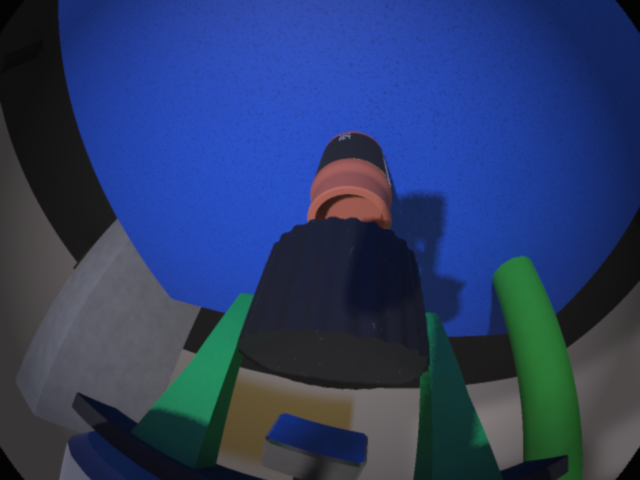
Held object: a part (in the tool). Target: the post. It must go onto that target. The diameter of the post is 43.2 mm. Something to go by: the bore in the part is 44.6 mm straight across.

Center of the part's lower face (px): (342, 276)
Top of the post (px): (349, 223)
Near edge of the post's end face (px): (351, 188)
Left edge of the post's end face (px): (308, 220)
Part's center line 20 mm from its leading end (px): (336, 332)
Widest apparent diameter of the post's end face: 81 px
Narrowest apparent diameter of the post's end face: 63 px
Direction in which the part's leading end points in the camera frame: [0.14, -0.68, 0.72]
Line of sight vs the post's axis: 39 degrees
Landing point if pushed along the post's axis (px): (349, 199)
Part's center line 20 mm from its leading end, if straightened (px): (336, 332)
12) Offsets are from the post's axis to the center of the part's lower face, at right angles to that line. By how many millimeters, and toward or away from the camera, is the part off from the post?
14.6 mm toward the camera.
